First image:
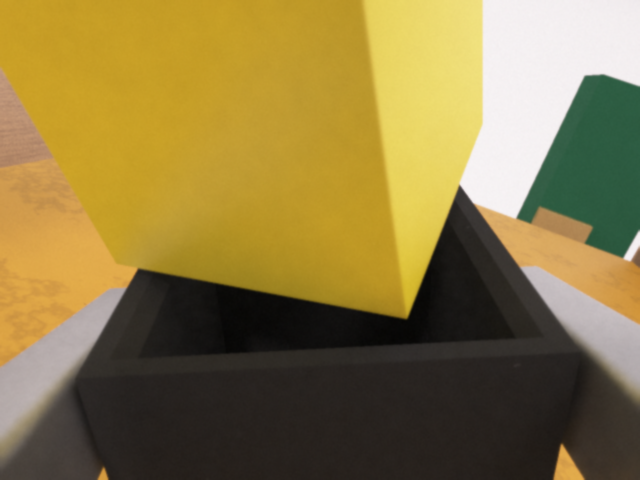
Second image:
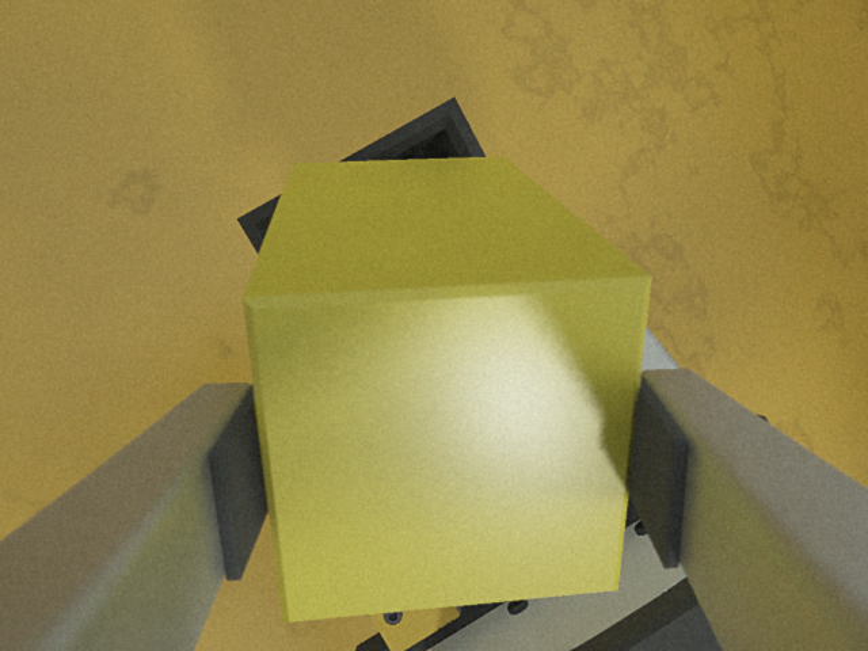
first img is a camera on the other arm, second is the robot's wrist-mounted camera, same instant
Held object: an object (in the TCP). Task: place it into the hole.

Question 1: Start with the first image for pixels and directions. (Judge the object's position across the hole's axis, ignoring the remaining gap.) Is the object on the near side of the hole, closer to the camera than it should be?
No

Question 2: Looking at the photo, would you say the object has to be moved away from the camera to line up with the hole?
No
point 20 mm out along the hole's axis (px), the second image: (420, 271)
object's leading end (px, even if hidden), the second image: (402, 259)
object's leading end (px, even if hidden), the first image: (312, 194)
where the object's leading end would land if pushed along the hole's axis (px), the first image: (315, 240)
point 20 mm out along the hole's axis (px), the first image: (314, 116)
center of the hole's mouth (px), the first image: (321, 247)
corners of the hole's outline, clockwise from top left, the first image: (201, 199), (435, 187), (520, 327), (132, 347)
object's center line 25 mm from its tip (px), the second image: (413, 301)

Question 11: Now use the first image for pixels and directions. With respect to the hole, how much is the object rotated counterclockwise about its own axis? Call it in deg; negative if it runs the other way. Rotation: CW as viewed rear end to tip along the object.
-26.6

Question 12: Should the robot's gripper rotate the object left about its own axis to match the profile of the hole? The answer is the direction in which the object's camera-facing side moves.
no
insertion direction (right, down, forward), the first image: [0.05, 0.89, 0.45]
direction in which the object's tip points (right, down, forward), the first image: [0.19, 0.76, 0.62]

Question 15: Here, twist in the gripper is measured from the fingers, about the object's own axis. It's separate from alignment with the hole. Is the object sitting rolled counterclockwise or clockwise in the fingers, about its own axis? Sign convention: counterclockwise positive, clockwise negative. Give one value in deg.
-1.2
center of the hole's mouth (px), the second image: (408, 266)

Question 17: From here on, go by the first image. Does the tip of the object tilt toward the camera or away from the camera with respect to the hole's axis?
away

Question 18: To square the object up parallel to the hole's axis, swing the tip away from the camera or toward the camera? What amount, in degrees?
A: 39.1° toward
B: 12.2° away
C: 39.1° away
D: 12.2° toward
D
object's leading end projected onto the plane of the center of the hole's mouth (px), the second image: (399, 258)
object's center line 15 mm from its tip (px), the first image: (289, 101)

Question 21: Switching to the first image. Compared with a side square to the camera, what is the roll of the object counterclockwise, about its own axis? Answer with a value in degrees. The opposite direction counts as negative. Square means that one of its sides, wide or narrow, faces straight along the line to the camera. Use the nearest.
-32.3
